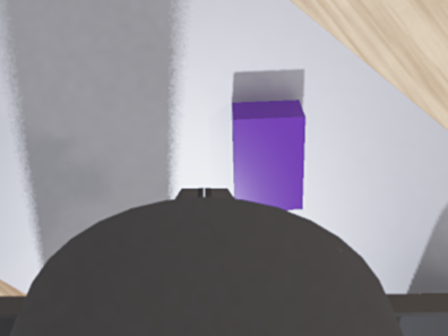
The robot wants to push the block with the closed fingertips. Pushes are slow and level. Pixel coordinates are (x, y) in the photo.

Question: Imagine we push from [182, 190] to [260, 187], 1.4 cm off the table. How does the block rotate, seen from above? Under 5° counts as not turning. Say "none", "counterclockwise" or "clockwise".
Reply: counterclockwise
